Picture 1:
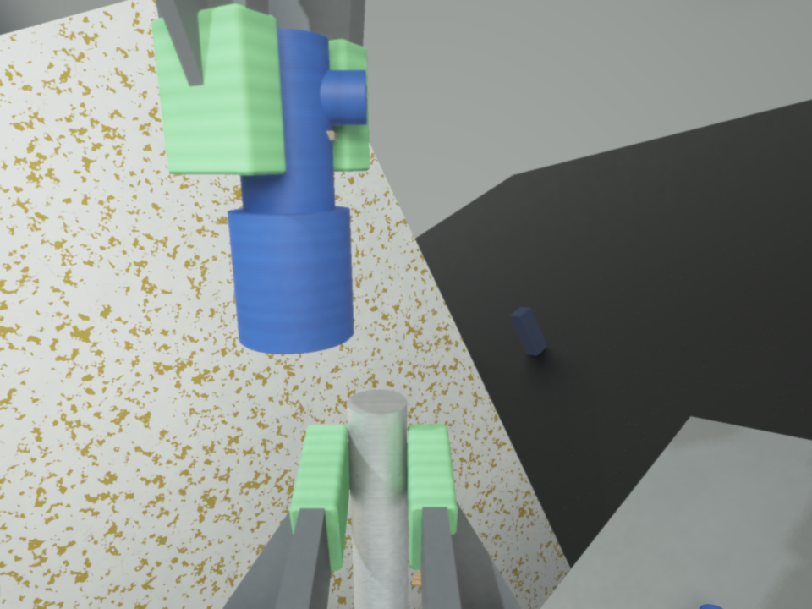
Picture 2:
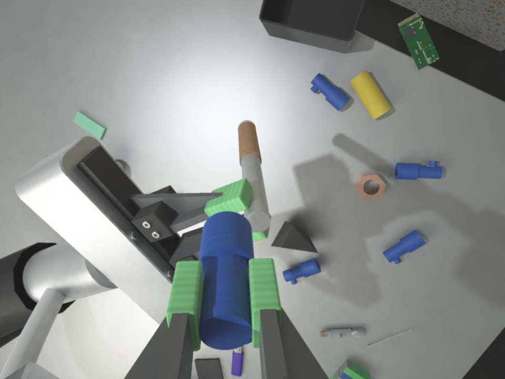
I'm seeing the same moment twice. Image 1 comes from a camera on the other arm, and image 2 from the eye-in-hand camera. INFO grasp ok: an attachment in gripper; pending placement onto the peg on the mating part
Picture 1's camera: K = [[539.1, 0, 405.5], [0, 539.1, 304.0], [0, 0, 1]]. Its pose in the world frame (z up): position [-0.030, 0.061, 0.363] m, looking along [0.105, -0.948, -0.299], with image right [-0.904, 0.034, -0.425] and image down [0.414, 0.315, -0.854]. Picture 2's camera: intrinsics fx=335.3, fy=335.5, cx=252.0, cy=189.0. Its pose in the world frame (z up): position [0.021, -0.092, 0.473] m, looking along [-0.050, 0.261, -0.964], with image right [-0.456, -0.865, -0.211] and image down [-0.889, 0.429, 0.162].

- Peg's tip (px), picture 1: (377, 401)
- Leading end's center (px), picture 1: (297, 335)
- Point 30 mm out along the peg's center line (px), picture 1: (374, 264)
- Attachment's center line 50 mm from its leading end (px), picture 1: (280, 50)
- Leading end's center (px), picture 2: (227, 231)
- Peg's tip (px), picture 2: (257, 222)
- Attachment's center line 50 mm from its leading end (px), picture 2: (225, 328)
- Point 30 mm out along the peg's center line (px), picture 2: (262, 263)
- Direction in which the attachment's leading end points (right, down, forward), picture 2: [-0.05, -0.49, 0.87]
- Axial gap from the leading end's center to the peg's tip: 18 mm
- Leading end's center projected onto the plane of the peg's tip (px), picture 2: (227, 208)
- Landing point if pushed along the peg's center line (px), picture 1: (302, 421)
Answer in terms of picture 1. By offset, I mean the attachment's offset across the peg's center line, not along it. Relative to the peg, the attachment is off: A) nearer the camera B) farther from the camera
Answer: A
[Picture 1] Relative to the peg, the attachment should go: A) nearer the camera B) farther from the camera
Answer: B
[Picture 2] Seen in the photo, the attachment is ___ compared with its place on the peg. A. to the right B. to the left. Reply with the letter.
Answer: B
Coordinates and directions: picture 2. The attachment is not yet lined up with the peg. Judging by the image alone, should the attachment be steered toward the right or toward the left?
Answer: Toward the right
